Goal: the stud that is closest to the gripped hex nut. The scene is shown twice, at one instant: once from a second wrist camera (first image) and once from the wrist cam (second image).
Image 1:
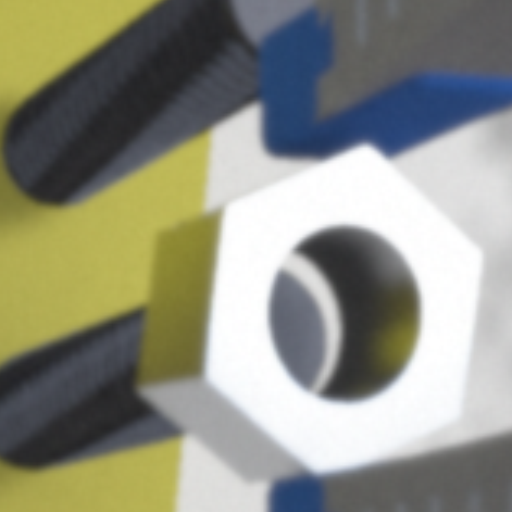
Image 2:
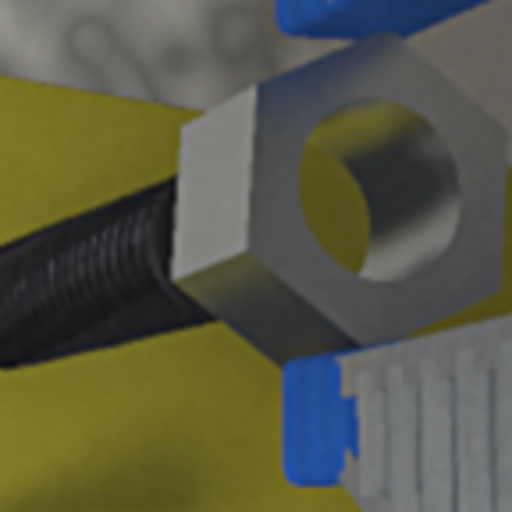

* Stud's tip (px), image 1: (263, 338)
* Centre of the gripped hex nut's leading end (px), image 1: (263, 331)
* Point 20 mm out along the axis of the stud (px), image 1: (431, 284)
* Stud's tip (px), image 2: (220, 241)
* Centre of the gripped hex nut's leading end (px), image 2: (295, 224)
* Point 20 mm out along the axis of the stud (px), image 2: (382, 190)
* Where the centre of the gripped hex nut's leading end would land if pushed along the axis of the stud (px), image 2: (257, 236)
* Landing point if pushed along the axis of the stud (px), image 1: (227, 343)
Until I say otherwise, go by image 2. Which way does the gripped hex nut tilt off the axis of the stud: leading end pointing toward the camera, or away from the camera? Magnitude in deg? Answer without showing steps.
1 degree toward
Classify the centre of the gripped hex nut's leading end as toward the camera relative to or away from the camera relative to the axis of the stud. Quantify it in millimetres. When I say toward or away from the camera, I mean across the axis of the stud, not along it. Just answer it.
3 mm away
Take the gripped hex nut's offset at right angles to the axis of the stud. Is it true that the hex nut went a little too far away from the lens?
Yes
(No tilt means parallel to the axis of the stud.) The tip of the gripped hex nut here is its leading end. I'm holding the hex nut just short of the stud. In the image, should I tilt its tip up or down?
Up
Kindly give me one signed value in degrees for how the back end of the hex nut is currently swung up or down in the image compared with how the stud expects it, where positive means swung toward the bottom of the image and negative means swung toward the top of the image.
-3°
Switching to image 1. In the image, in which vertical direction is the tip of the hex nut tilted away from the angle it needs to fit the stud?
Up
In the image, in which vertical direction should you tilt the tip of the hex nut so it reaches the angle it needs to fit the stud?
Down
